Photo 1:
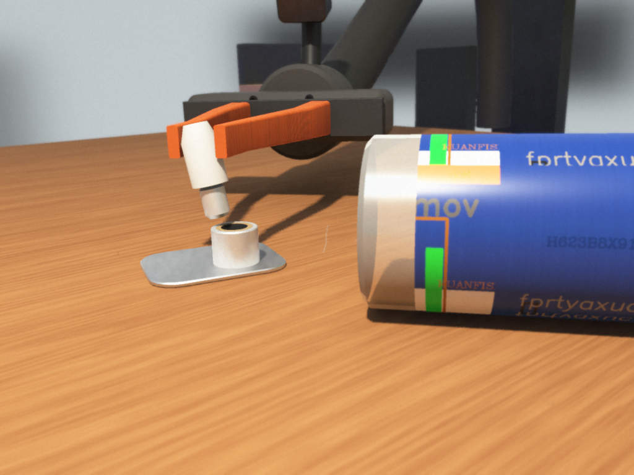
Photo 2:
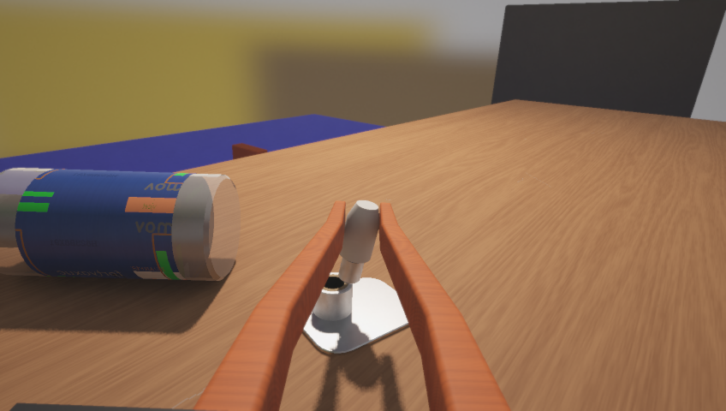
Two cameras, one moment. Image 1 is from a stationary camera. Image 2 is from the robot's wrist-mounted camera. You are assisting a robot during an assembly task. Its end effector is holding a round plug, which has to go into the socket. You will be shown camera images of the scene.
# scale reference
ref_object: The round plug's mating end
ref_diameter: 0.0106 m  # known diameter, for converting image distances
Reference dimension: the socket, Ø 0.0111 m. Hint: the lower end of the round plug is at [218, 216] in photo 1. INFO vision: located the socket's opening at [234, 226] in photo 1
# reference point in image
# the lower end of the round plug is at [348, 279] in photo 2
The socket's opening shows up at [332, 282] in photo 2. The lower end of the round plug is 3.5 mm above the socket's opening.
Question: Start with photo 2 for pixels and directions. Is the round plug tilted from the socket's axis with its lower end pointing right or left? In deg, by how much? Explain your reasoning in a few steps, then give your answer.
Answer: Lower end at [348, 279]
30 mm back along its center line: [362, 223]
If it were straight, that would be at [349, 221]
The difference has a component of 12.7 px right
At about 2.23 px/mm, that's 12.7 / 2.23 = 5.7 mm
Its back end leans asin(5.7 / 30) = 11° that way, so its lower end points left
Final answer: left, 11°
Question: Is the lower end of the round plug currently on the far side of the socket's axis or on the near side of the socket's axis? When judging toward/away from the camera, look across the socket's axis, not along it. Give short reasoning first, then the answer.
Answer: Photo 2: lower end at [348, 279], socket at [332, 282]
Photo 1: lower end at [218, 216], socket at [234, 226]
Let g be the gap along the axis, d the offset away from photo 2's camera, and s the offset to the right in photo 2
s ≈ 7.4 mm
In photo 2 it looks 1.4 mm out along the axis: 0.85 g + 0.53 d - 0.01 s = 1.4
In photo 1 it looks 4.6 mm out along the axis: 0.97 g - 0.23 d + 0.08 s = 4.6
Solving: g = 3.5 mm, d = -2.8 mm
Final answer: near side
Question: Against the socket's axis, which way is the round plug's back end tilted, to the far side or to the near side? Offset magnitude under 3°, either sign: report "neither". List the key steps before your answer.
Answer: Lower end at [348, 279]
30 mm back along its center line: [362, 223]
If it were straight, that would be at [349, 221]
The difference has a component of 0.7 px to the near side
At about 0.91 px/mm, that's 0.7 / 0.91 = 0.8 mm
Its back end leans asin(0.8 / 30) = 2° that way, so its lower end points to the far side
Final answer: neither
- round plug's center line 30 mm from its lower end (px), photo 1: [200, 146]
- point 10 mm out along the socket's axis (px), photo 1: [232, 203]
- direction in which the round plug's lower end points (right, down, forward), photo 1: [0.21, 0.95, 0.22]
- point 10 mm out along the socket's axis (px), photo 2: [333, 264]
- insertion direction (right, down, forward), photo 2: [-0.04, 0.93, 0.37]
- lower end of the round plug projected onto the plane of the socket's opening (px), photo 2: [348, 285]
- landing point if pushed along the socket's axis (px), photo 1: [219, 224]
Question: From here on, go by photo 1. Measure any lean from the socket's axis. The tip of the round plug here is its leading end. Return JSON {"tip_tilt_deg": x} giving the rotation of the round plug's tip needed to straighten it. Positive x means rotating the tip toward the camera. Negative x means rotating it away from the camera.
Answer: {"tip_tilt_deg": -5}
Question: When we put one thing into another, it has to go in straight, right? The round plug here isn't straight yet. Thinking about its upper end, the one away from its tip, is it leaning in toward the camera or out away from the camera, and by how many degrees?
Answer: Out away from the camera, 5 degrees.
